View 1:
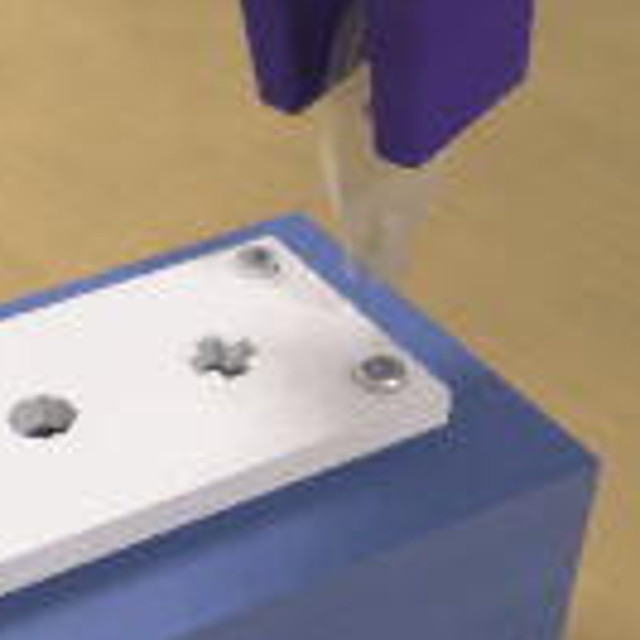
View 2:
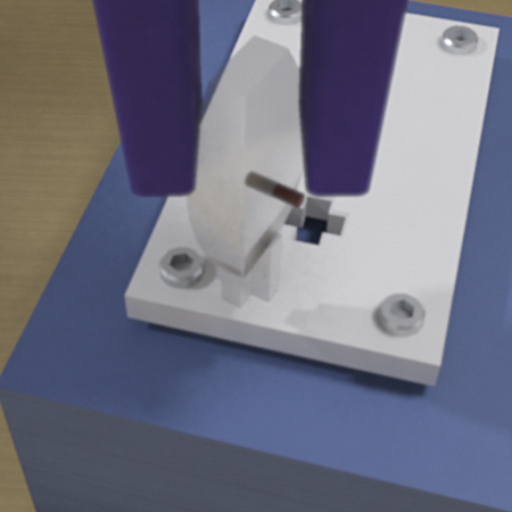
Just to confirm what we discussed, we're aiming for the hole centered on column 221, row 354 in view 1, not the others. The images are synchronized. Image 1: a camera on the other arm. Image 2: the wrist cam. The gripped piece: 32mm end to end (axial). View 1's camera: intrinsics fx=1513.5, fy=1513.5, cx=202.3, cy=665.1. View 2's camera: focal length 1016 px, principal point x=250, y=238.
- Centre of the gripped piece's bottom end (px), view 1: x=375, y=274
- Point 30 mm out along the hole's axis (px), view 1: x=221, y=105
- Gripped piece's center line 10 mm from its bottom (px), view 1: x=382, y=194
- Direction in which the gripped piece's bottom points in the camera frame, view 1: [0.01, 0.69, 0.73]
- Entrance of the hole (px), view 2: x=313, y=218
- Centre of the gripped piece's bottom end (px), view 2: x=247, y=283
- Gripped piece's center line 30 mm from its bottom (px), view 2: x=249, y=78
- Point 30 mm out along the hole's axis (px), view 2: x=328, y=29
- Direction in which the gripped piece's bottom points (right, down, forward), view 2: [-0.01, 0.66, 0.75]
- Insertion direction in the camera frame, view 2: [-0.01, 0.66, 0.75]
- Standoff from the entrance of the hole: 6.9 mm
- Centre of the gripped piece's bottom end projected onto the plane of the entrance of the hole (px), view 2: x=246, y=320
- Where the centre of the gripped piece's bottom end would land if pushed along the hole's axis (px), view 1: x=371, y=325
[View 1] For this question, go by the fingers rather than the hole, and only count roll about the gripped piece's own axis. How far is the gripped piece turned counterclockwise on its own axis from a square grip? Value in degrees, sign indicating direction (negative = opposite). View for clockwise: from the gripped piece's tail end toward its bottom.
-31
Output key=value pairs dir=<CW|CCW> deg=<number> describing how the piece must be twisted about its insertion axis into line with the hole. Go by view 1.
dir=CCW deg=16
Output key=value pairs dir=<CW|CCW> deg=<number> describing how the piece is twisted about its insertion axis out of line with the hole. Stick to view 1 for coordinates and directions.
dir=CW deg=16
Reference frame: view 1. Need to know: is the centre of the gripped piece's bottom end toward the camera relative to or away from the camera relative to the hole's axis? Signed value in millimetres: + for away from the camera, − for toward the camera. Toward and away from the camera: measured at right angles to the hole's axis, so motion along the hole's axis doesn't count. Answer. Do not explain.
+6.7
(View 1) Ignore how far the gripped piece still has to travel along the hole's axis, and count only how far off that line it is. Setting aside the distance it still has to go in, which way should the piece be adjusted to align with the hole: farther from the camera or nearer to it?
Nearer
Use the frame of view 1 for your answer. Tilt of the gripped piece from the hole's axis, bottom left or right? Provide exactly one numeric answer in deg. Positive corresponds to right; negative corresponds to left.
0
